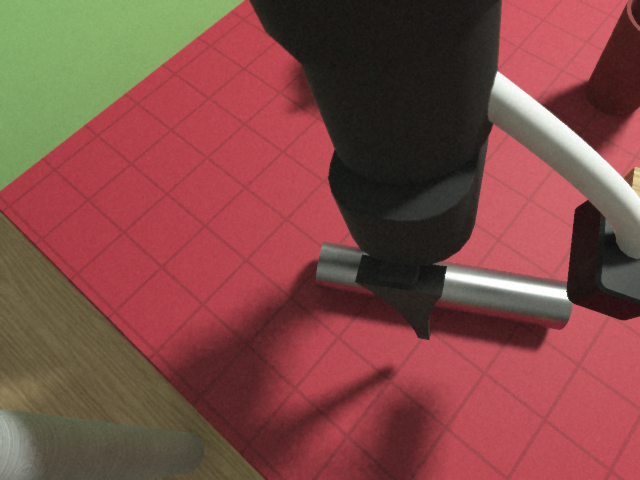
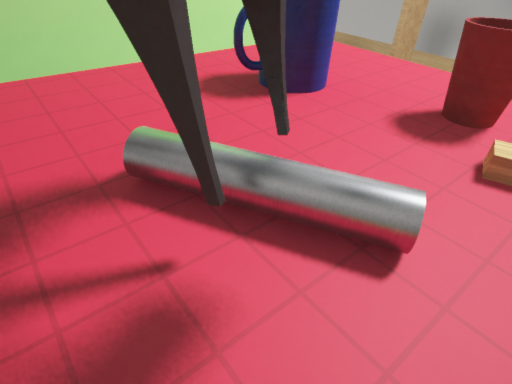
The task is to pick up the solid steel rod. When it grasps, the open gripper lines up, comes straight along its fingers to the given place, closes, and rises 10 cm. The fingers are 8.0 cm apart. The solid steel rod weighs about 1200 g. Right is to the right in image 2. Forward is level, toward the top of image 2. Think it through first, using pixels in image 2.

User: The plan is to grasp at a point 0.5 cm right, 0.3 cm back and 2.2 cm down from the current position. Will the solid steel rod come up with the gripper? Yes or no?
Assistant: Open fingertips: (230, 238) and (287, 166)
Their height above the table: 0.8 cm
Way in: clear.
The fingers overlap it by 2.8 cm from their tips.
Width at the pads: 3.4 cm
Once gripped, the pads press on it about 5° from head-on.
Weight: about 1200 g
Center of mass: (261, 182)
The pads can hold that.
Answer: Yes
